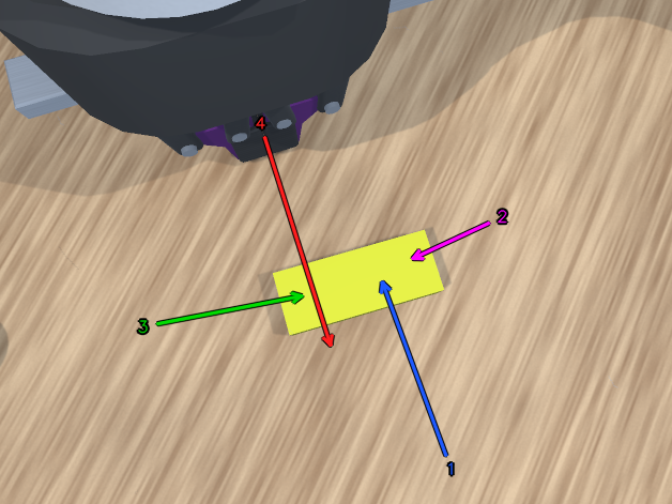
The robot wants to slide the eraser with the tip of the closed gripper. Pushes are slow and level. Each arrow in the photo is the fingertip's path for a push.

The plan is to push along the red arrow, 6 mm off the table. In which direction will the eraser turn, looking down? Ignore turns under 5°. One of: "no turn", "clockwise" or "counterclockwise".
counterclockwise
